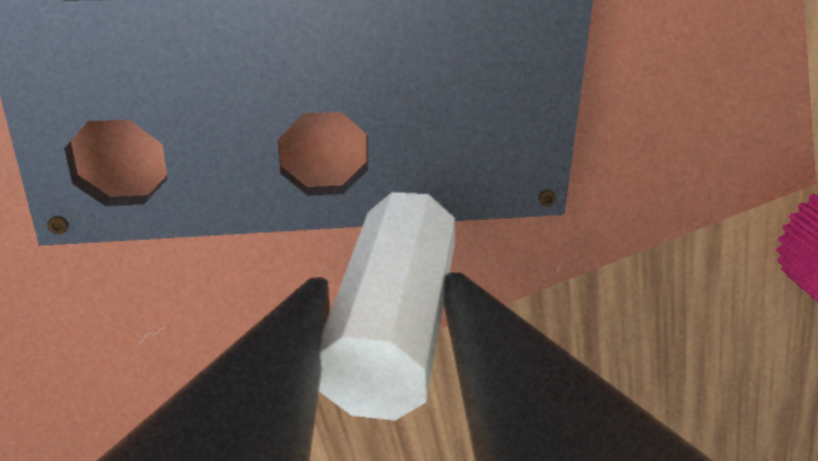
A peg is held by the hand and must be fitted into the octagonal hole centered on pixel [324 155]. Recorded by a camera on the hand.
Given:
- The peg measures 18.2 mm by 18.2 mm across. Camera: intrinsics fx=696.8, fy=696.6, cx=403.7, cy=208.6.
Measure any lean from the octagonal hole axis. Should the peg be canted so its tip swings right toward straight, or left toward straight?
Left

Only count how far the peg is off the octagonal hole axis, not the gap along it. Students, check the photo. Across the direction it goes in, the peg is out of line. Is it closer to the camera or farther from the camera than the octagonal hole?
Farther

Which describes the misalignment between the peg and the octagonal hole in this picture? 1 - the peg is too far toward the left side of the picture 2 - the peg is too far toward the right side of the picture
2

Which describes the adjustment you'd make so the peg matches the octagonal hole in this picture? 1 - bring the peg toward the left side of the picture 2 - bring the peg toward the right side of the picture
1

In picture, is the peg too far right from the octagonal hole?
Yes

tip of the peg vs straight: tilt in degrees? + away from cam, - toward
-4°

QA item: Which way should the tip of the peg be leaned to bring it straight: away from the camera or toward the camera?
The tip should be leaned 4° away from the camera.

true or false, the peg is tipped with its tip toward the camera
true
